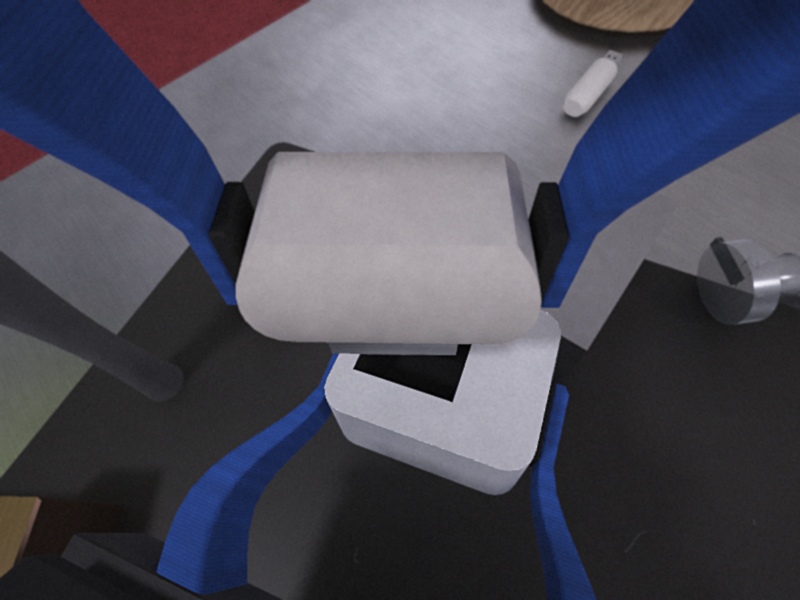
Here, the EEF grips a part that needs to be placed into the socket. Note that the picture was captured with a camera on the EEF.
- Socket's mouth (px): (414, 353)
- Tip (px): (396, 338)
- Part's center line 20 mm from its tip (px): (392, 276)
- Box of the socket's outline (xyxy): [354, 311, 472, 400]
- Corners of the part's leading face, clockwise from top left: (371, 322), (421, 323), (421, 355), (369, 354)
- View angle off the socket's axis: 27°
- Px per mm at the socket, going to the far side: 4.3
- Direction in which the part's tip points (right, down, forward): [0.02, 0.54, 0.84]
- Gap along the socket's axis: 10.3 mm
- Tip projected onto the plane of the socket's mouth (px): (399, 362)
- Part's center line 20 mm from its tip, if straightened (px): (388, 275)
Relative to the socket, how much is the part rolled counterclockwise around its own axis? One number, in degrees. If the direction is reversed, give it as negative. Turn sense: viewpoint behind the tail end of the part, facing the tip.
19
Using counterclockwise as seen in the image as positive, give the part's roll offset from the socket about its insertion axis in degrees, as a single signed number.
19
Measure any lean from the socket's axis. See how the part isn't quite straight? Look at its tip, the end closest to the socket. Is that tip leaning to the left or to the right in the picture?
Left
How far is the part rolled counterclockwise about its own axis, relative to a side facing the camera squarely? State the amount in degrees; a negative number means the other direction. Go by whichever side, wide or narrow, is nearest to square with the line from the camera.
-5
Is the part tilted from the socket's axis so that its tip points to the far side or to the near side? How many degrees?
Far side, 1°
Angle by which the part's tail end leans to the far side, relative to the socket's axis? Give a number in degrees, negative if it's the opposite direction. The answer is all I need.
-1
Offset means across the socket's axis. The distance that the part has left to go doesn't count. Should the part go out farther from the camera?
Yes
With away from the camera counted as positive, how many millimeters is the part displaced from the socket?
-1.8 mm
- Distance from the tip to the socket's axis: 3.8 mm
